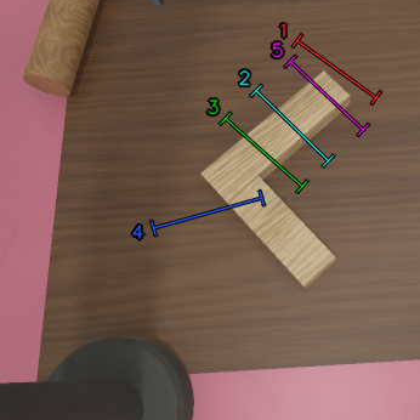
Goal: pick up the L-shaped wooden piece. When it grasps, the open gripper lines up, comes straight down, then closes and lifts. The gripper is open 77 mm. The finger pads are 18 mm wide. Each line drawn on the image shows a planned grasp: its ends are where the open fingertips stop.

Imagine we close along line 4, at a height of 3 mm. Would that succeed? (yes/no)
no
